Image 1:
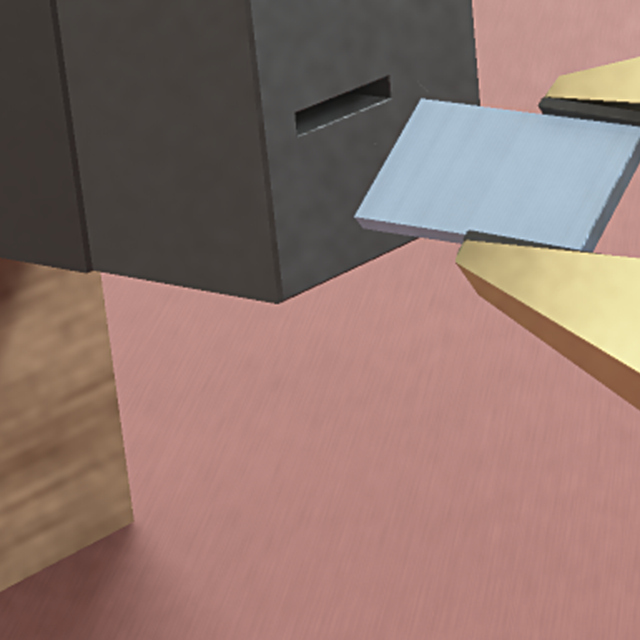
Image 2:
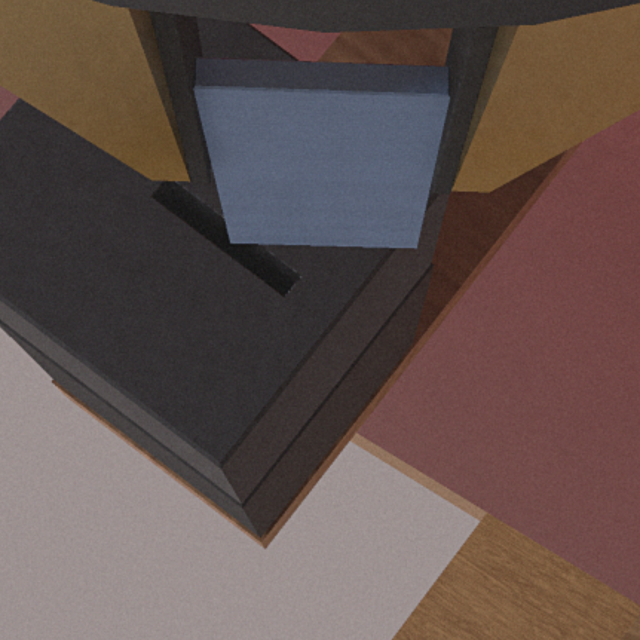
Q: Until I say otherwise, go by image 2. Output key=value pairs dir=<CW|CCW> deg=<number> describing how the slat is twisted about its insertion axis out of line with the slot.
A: dir=CCW deg=36

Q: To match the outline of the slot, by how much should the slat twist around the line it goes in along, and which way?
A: Clockwise, 36°.

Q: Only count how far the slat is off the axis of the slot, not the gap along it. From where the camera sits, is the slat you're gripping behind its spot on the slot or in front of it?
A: In front

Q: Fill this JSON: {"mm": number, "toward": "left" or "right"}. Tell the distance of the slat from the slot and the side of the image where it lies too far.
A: {"mm": 13, "toward": "right"}
